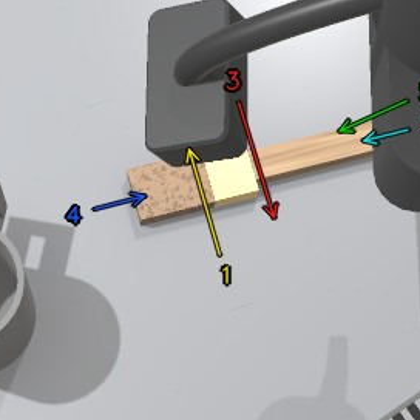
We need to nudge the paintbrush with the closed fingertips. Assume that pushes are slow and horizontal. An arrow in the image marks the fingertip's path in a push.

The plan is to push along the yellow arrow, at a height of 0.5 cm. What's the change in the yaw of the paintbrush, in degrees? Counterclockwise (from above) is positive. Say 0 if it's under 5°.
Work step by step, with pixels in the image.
The push goes from (219, 255) to (189, 149).
In the image, it goes mostly up.
The center of mass is at (245, 169).
The push's line passes left of the center of mass.
Pushing up, left of the center of mass, turns it clockwise.
Answer: -32
